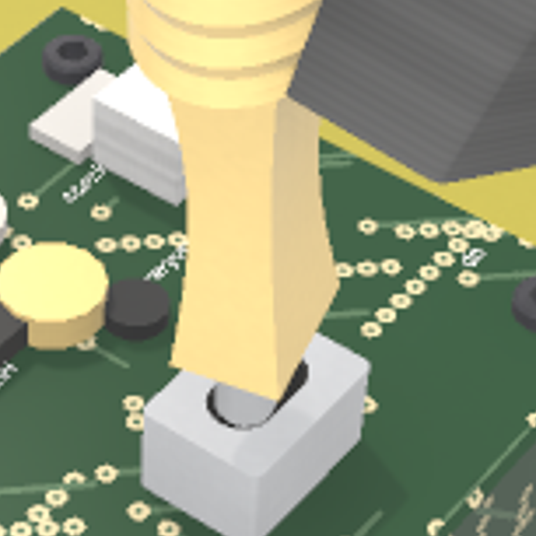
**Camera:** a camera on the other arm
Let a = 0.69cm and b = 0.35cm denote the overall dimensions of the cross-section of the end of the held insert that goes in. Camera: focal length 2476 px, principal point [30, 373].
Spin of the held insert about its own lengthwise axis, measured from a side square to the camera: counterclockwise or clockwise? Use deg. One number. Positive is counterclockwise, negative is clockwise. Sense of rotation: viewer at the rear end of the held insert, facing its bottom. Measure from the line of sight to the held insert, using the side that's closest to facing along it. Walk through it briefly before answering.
Across its bottom, its midline runs from [230, 375] to [283, 393]
Square to the camera, that would run from [227, 384] to [285, 383]
So it's rolled about 24° clockwise
Answer: -24

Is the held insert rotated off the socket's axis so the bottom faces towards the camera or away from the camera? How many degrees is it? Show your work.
If it were straight, the held insert would be seen about 43° from end-on
It's seen about 38° from end-on
Its rear end leans 43 - 38 = 5° towards the camera, so its bottom points away from the camera
Answer: Away, 5 degrees

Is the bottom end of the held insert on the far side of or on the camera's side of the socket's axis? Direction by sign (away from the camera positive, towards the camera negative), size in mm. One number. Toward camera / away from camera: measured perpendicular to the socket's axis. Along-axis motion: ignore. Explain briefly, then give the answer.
Bottom at [256, 384], socket at [257, 387]
Gap along the axis ≈ 2.8 mm
Pushed straight in, it lands at [253, 415]
Its miss has a component of 28.8 px towards the camera
Scale that way ≈ 12.07 px/mm
Offset = 28.8 / 12.07 = 2.4 mm
Answer: -2.4

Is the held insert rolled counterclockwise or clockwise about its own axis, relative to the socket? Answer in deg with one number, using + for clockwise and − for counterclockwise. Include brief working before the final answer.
Across its bottom, its midline runs from [230, 375] to [283, 393]
Matched to the socket, that would run from [233, 370] to [280, 397]
So it's rolled about 13° counterclockwise
Answer: -13
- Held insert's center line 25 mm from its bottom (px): [252, 88]
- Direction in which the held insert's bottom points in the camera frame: [0.08, 0.61, 0.79]
